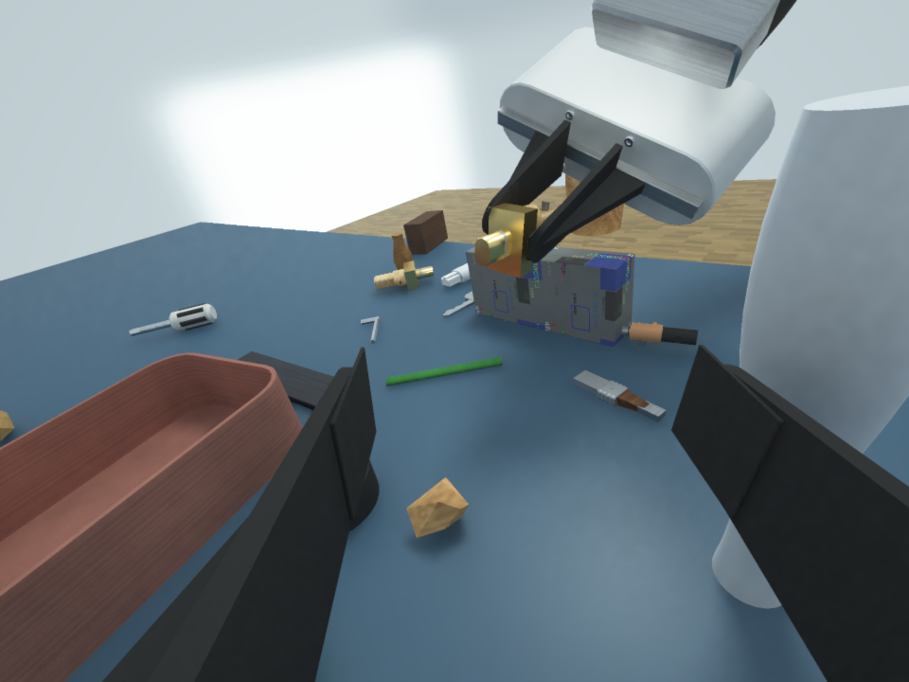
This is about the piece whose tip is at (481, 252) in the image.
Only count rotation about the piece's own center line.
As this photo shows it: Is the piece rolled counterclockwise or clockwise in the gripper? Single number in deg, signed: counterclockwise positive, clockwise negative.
18.3
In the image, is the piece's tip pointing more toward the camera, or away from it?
Toward
